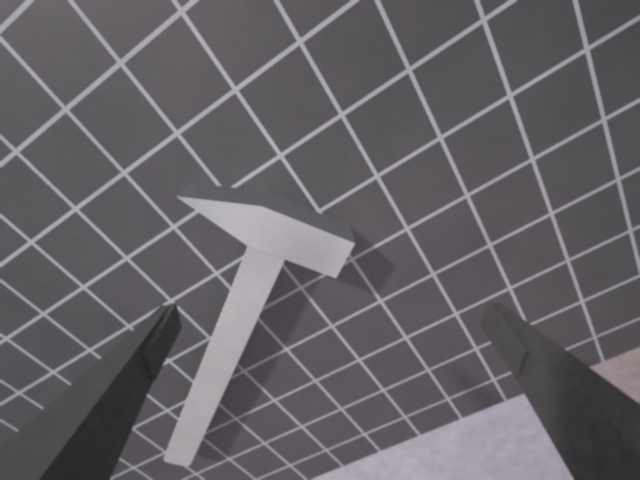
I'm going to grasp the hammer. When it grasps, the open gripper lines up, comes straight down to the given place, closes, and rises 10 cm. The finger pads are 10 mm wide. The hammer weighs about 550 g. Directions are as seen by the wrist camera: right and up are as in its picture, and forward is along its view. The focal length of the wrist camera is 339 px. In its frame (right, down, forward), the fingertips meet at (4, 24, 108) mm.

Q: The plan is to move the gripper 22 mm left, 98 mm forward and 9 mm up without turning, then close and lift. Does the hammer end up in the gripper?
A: No.

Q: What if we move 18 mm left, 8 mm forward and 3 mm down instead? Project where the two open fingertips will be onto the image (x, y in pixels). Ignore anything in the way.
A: (137, 319) and (421, 317)

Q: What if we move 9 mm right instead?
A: (209, 315) and (511, 313)

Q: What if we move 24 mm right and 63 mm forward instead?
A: (279, 287) and (470, 286)

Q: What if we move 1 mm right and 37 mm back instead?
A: (109, 355) and (572, 351)
